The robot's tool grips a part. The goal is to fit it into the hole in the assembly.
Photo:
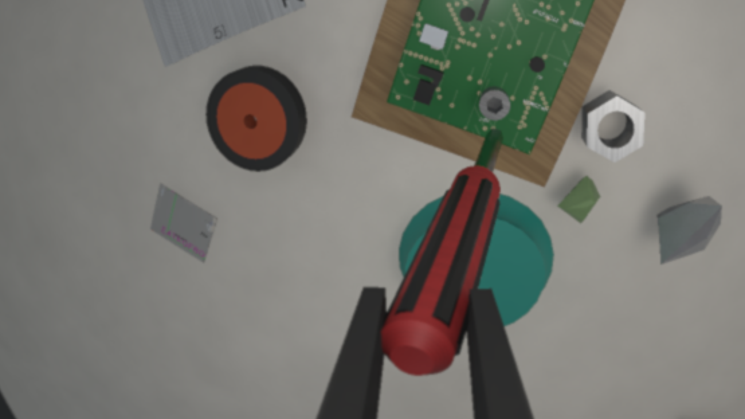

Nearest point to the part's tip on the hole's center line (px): (495, 117)

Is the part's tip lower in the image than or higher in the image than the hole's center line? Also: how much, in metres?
Lower, 0.0068 m

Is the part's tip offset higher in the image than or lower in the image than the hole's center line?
Lower
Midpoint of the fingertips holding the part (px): (427, 308)
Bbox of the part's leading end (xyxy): [487, 127, 503, 143]

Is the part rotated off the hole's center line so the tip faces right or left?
Right

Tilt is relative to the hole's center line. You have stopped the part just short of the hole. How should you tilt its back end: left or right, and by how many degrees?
Right, 7.9°

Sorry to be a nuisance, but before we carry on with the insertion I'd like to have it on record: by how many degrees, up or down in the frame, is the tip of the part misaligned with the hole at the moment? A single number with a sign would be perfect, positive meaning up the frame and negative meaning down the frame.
+3.7°

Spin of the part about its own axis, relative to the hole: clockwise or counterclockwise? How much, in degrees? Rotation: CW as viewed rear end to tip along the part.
Counterclockwise, 5.8 degrees

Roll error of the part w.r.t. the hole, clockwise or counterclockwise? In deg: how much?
Counterclockwise, 5.8 degrees
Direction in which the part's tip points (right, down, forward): [0.25, -0.44, 0.86]
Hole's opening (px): (494, 105)
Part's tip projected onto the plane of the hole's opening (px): (494, 121)
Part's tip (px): (495, 135)
